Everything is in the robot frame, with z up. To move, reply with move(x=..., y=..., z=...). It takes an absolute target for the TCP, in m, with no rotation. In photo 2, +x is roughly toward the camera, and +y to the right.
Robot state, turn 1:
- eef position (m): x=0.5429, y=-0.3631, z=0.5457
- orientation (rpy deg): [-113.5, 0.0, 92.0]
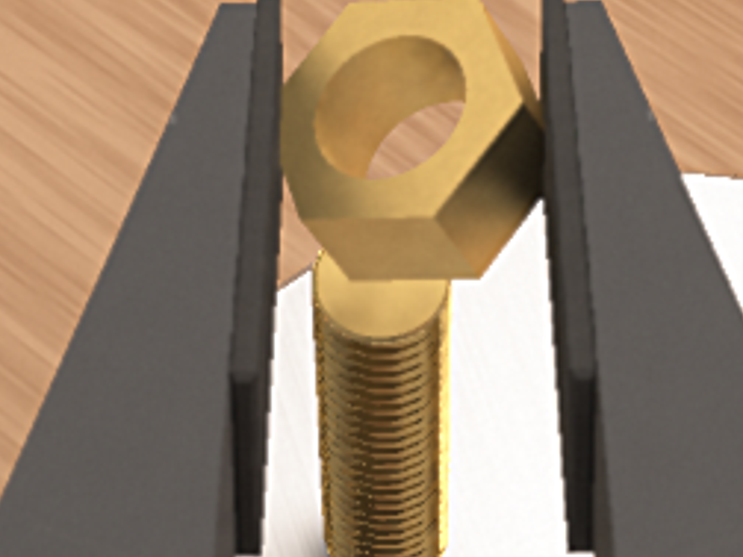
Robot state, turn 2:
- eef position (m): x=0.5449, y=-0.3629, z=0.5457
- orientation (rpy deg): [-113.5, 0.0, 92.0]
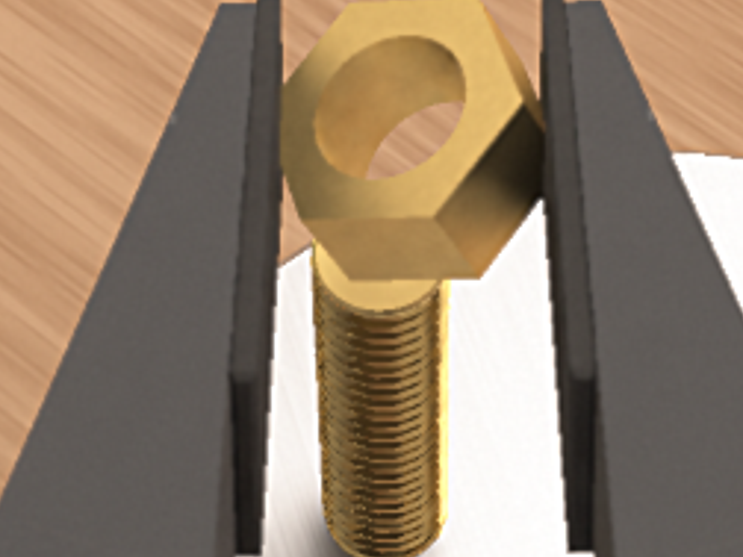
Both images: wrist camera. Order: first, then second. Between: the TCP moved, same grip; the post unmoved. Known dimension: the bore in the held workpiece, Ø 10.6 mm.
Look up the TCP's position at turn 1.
x=0.5429, y=-0.3631, z=0.5457

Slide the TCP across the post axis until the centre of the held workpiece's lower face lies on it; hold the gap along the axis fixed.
move(x=0.5424, y=-0.3670, z=0.5457)

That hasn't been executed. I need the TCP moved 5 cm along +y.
move(x=0.5449, y=-0.3129, z=0.5457)
